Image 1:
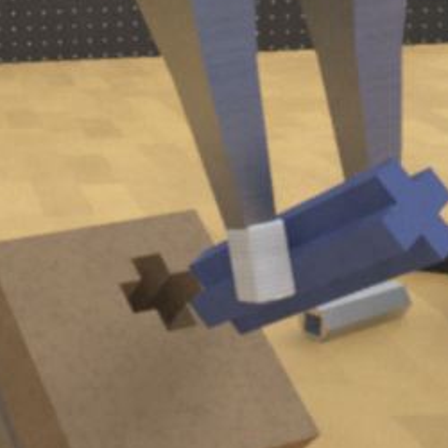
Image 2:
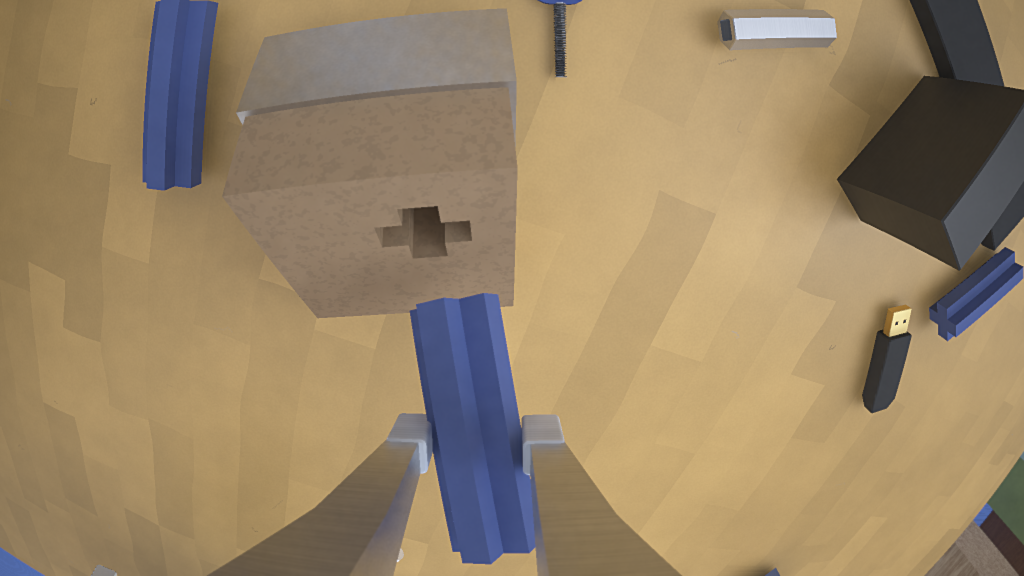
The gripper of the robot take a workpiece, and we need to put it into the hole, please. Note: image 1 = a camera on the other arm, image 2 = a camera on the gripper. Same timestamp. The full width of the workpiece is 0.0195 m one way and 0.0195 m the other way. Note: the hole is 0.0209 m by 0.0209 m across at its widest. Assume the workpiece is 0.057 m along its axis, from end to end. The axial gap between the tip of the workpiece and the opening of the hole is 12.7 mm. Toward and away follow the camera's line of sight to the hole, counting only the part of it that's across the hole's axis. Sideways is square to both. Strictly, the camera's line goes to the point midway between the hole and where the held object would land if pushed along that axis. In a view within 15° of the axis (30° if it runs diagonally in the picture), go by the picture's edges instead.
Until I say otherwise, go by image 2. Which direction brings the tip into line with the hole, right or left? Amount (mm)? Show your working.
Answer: Tip at [453, 302], hole at [424, 234]
Gap along the axis ≈ 12.7 mm
Pushed straight in, it lands at [451, 253]
Its miss has a component of 27.4 px right
Scale that way ≈ 4.36 px/mm
Offset = 27.4 / 4.36 = 6.3 mm
Final answer: Left, 6.3 mm
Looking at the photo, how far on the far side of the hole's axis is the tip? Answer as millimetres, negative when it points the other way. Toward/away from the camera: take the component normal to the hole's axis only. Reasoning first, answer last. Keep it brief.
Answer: Image 2: tip at [453, 302], hole at [424, 234]
Image 1: tip at [222, 292], hole at [163, 291]
Let g be the gap along the axis, d the offset away from image 2's camera, and s the offset to the right in image 2
s ≈ 6.3 mm
In image 2 it looks 15.3 mm out along the axis: 0.85 g + 0.53 d - 0.02 s = 15.3
In image 1 it looks 7.5 mm out along the axis: 0.66 g - 0.5 d + 0.57 s = 7.5
Solving: g = 12.6 mm, d = 8.9 mm
Final answer: 8.9
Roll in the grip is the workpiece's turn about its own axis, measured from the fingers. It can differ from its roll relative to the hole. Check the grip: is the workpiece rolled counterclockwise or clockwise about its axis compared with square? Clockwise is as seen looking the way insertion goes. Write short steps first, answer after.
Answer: Across its tip, its midline runs from [418, 310] to [491, 293]
Square in the fingers, that would run from [411, 309] to [495, 295]
So it's rolled about 25° counterclockwise
Final answer: Counterclockwise
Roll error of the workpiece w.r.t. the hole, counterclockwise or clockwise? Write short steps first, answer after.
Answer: Across its tip, its midline runs from [418, 310] to [491, 293]
Matched to the hole, that would run from [410, 309] to [495, 295]
So it's rolled about 27° counterclockwise
Final answer: Counterclockwise
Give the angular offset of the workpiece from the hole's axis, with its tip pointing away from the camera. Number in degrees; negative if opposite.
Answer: -17
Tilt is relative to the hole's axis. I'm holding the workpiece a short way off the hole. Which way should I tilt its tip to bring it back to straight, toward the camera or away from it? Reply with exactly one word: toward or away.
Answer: away
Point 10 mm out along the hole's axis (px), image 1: [180, 268]
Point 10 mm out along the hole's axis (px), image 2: [424, 274]
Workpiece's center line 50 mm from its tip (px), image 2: [490, 518]
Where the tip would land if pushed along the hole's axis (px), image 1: [199, 321]
